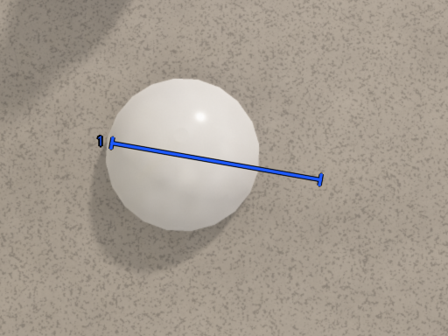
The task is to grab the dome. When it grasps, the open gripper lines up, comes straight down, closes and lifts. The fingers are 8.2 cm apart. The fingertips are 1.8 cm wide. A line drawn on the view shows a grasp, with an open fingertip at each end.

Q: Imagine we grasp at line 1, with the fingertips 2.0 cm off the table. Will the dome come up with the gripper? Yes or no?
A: No
